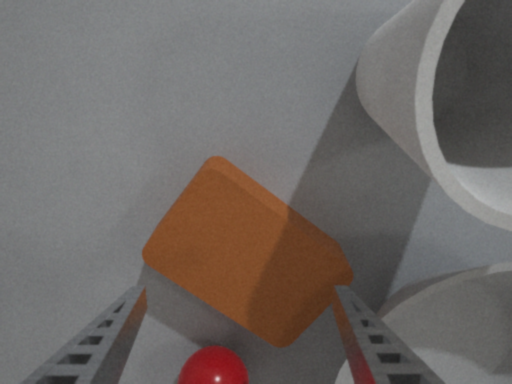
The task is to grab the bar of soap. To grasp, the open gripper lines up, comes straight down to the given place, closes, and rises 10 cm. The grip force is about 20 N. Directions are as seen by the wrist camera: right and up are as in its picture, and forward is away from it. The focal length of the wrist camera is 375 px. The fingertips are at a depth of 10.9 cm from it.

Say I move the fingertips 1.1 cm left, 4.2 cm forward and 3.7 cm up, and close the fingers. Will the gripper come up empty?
Yes
